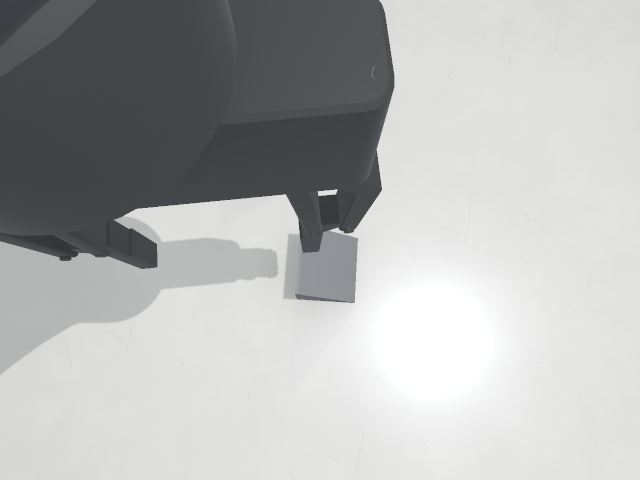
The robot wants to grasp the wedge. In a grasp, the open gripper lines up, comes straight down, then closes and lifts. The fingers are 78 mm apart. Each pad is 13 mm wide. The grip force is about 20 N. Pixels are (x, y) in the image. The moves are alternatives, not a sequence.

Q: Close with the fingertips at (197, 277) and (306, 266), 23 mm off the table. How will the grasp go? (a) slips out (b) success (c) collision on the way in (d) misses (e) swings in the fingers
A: c

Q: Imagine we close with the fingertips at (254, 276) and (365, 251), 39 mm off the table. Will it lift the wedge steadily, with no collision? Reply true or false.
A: false
